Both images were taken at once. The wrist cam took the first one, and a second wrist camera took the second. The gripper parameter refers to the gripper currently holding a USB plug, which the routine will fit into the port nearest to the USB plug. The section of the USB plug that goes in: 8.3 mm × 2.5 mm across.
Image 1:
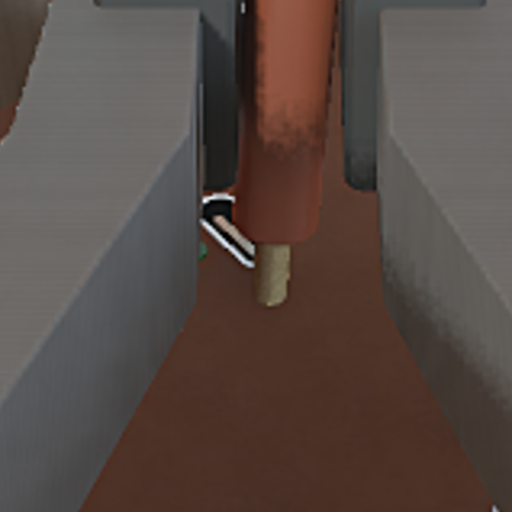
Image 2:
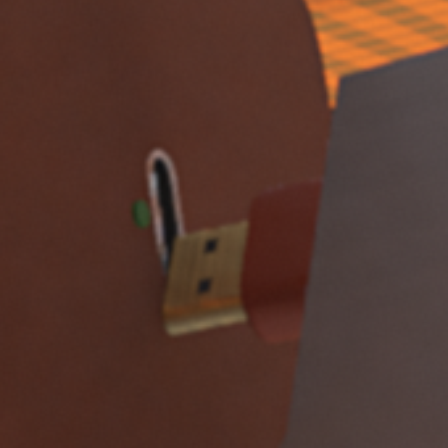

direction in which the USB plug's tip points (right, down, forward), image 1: [-0.08, 0.85, 0.52]
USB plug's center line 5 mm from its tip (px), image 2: (235, 271)
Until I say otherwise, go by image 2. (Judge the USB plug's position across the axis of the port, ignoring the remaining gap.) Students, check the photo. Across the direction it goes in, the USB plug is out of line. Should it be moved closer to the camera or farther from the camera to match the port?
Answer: Farther
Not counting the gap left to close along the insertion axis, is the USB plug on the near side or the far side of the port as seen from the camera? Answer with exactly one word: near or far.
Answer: near
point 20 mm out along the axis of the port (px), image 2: (411, 156)
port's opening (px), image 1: (241, 231)
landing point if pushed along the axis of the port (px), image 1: (269, 273)
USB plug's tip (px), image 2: (173, 284)
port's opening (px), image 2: (167, 215)
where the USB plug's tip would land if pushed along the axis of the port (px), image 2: (170, 285)
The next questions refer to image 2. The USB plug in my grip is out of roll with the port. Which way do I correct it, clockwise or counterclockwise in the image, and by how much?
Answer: Counterclockwise, by 37°.
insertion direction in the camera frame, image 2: [-0.93, 0.26, 0.24]
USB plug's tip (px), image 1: (269, 270)
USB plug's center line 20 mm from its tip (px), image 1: (286, 53)
